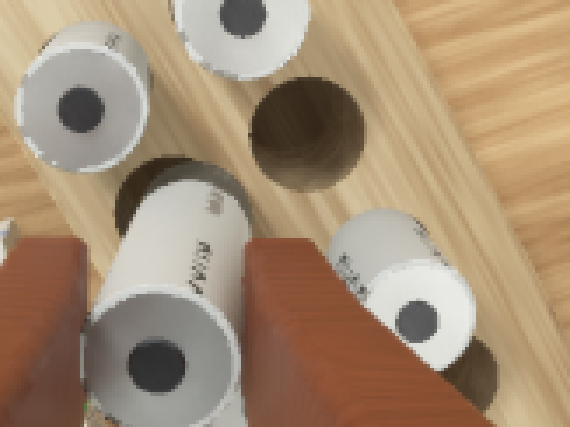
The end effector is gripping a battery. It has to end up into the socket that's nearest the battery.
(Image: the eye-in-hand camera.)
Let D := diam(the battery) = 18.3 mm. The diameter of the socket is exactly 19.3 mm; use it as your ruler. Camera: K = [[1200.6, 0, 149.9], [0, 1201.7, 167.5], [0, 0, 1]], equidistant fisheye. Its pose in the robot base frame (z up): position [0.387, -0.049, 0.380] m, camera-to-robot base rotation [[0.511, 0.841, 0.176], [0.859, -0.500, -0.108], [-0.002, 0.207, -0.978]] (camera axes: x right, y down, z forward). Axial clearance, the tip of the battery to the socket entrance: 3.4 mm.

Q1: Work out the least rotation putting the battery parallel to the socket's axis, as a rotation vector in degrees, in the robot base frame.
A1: [-5, 3, 0]
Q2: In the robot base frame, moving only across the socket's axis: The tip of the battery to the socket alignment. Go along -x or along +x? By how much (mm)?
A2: 1.7 mm -x
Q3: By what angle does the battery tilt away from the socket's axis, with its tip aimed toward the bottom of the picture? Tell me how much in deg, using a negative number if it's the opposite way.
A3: 0
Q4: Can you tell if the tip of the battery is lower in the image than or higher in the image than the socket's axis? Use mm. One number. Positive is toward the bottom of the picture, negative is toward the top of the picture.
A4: -0.3
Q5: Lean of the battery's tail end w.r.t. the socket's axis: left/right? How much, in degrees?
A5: 6 deg left
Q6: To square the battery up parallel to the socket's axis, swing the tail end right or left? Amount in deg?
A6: 6 deg right
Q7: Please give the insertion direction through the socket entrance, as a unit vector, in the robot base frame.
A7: [0.00, 0.00, -1.00]
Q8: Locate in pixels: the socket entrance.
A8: (172, 212)
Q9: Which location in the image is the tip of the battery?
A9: (196, 216)
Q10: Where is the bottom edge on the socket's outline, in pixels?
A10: (172, 268)
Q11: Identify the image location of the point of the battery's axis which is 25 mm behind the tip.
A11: (184, 260)
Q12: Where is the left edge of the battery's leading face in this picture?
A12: (140, 214)
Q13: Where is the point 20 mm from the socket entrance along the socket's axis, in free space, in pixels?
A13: (174, 245)
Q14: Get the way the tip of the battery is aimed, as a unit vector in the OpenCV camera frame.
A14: [0.10, -0.21, 0.97]
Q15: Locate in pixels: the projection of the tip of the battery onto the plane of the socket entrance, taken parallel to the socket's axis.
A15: (195, 211)
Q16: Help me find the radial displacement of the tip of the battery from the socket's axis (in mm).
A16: 3.8
